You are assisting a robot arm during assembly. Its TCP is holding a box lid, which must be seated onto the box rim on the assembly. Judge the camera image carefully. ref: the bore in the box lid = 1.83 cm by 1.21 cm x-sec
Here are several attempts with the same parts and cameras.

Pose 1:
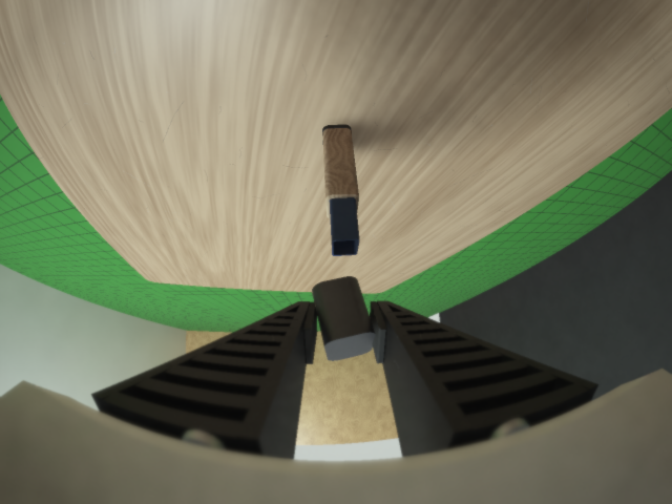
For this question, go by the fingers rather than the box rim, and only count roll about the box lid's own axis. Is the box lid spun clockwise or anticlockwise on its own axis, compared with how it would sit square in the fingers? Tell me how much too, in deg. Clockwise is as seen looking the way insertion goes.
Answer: Anticlockwise, 3°
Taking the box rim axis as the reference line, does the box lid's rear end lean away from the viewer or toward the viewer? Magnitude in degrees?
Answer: Toward, 17°
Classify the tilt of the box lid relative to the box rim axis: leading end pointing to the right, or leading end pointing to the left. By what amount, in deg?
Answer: Left, 11°
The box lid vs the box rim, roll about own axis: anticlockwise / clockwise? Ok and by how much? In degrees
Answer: 0°
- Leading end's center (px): (335, 295)
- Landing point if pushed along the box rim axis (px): (333, 248)

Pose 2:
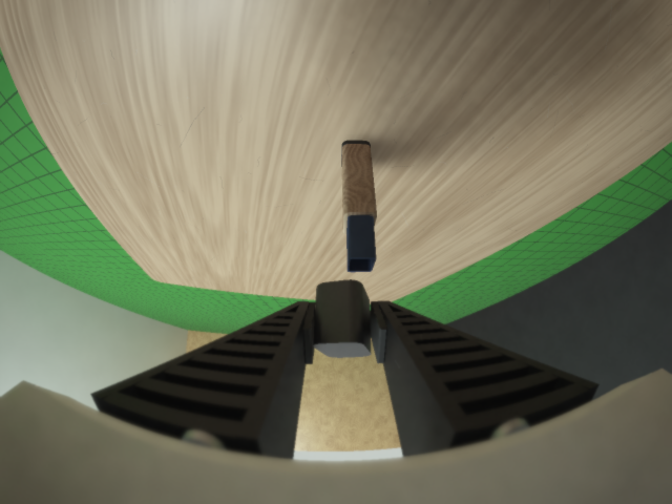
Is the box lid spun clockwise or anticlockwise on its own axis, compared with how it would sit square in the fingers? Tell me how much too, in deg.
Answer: Anticlockwise, 16°
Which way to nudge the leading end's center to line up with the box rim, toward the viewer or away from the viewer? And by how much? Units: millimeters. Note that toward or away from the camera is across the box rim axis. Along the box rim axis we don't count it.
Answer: Away, 4 mm
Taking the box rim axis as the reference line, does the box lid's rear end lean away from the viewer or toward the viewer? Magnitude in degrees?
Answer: Toward, 10°
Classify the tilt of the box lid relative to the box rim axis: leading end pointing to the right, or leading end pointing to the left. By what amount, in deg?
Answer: Right, 1°
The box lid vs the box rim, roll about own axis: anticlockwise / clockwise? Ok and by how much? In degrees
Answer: Anticlockwise, 16°
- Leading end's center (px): (344, 294)
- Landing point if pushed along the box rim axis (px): (343, 262)

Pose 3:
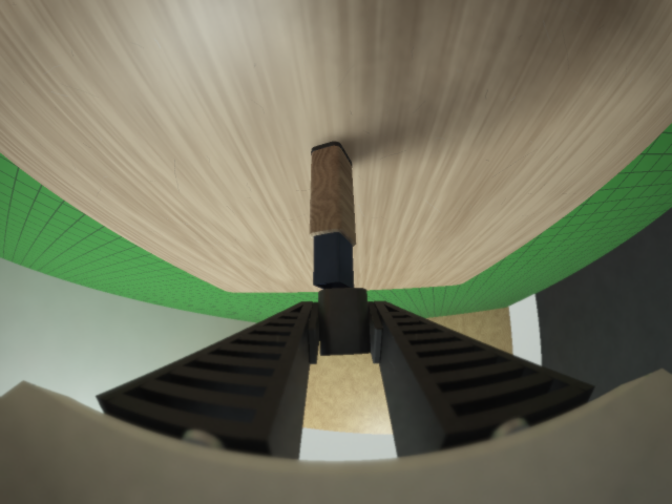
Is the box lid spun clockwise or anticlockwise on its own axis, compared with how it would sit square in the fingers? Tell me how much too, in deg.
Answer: 0°
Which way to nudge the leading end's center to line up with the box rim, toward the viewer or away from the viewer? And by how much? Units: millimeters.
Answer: Away, 1 mm
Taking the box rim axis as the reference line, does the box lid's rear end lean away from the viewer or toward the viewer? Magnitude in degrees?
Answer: Toward, 1°
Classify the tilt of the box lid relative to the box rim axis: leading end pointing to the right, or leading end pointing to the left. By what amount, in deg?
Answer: Left, 1°
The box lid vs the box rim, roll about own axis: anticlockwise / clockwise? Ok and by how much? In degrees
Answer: Clockwise, 22°
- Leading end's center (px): (342, 294)
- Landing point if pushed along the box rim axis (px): (341, 287)
